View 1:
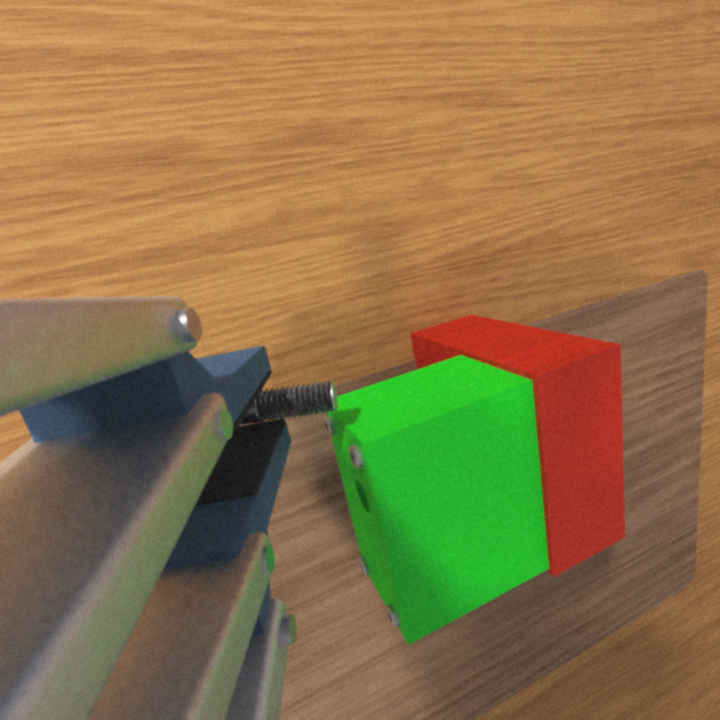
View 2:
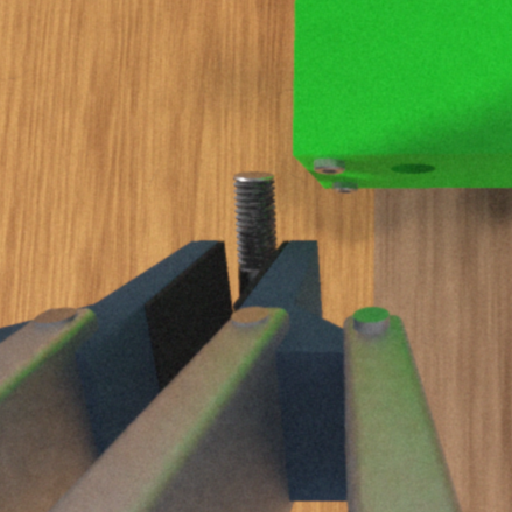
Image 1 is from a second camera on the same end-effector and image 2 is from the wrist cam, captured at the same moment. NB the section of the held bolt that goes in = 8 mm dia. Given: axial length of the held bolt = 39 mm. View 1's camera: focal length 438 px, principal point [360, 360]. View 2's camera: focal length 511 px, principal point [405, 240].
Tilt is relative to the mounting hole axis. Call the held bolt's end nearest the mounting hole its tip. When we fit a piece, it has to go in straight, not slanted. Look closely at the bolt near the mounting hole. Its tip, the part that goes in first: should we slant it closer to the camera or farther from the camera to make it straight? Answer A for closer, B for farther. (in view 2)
B
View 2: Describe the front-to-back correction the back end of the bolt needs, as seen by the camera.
Leaning toward the camera
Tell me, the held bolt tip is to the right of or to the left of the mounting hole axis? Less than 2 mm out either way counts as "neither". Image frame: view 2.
Left
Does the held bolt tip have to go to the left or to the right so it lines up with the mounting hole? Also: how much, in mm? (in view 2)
Right, 30.4 mm
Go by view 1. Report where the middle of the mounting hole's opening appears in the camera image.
[362, 496]
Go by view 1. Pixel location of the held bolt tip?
[335, 395]
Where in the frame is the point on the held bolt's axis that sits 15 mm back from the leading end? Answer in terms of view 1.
[273, 404]
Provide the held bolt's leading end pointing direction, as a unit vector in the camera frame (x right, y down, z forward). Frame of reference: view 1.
[0.99, -0.14, -0.05]
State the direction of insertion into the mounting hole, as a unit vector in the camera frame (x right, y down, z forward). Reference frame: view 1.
[0.91, -0.29, 0.29]
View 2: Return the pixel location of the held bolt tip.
[254, 174]
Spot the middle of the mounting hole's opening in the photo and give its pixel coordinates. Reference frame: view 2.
[413, 169]
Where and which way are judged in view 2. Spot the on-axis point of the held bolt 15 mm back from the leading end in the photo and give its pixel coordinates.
[257, 249]
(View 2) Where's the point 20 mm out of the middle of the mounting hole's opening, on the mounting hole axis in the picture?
[413, 271]
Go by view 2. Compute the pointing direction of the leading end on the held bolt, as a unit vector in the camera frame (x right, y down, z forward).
[0.05, -0.95, -0.29]
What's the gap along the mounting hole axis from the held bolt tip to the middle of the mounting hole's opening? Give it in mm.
1.5 mm
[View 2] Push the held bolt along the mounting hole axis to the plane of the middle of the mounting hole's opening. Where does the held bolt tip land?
[254, 167]
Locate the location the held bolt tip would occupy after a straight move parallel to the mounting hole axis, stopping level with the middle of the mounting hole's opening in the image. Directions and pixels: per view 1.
[341, 393]
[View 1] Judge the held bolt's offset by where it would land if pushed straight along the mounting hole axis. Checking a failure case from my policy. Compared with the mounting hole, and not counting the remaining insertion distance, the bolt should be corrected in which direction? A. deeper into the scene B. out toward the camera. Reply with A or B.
A
